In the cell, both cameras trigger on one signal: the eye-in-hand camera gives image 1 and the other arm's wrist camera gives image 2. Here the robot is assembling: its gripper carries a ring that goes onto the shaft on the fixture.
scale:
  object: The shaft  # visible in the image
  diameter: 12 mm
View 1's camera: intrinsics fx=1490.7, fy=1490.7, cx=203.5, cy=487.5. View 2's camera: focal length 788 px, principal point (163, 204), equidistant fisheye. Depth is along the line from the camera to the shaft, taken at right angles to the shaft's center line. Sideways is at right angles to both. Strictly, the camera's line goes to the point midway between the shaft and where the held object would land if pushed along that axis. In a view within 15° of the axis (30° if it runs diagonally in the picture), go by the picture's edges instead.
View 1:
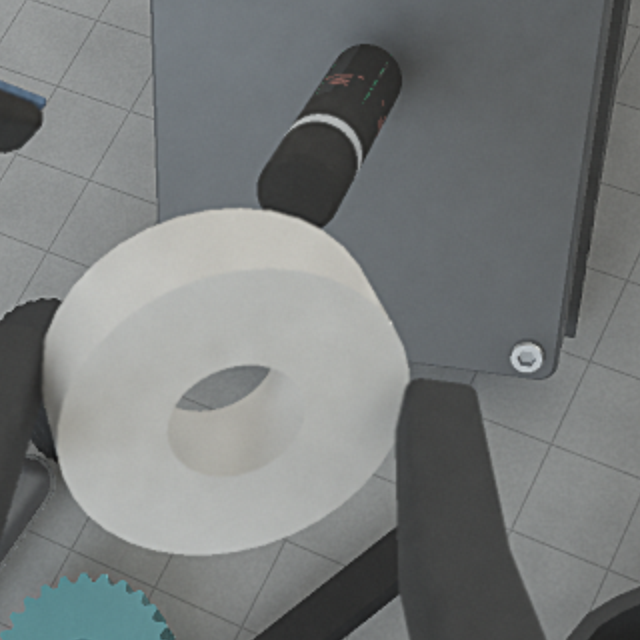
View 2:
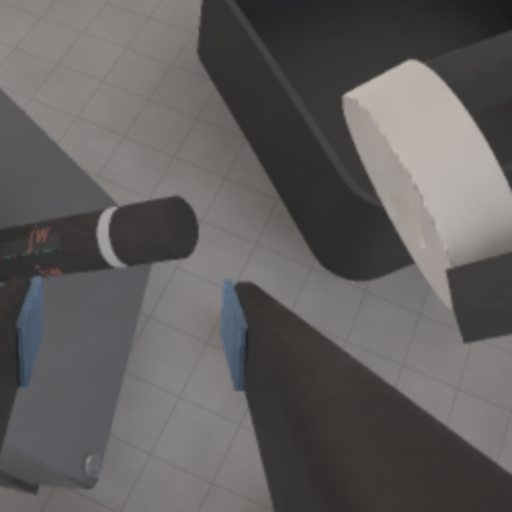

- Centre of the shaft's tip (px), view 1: (296, 196)
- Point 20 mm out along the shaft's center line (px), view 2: (280, 210)

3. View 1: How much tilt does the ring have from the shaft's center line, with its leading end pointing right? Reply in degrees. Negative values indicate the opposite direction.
-30

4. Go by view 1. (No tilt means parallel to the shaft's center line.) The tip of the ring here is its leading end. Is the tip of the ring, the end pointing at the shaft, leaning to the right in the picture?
No
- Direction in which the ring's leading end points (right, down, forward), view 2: [-0.88, 0.47, 0.12]
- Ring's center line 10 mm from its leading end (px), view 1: (231, 409)
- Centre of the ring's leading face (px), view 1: (210, 358)
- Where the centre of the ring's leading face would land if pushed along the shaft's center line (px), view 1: (292, 218)
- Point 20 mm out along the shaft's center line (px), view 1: (259, 257)

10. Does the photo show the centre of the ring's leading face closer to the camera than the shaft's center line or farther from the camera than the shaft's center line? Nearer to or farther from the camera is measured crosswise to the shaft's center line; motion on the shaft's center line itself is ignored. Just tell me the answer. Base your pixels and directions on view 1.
Farther

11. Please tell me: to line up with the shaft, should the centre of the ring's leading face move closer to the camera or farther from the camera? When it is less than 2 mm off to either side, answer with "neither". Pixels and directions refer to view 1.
Closer
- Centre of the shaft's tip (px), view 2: (184, 226)
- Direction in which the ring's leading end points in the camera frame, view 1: [-0.23, -0.65, 0.72]
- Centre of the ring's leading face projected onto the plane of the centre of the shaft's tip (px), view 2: (193, 238)
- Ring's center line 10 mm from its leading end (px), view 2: (452, 177)
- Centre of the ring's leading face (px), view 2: (400, 205)

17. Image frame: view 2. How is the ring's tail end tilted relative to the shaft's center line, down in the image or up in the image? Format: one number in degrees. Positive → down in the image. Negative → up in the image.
-19

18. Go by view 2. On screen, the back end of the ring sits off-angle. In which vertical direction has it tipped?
Up

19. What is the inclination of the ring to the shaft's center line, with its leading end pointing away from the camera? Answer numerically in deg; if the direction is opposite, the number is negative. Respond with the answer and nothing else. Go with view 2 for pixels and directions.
-25
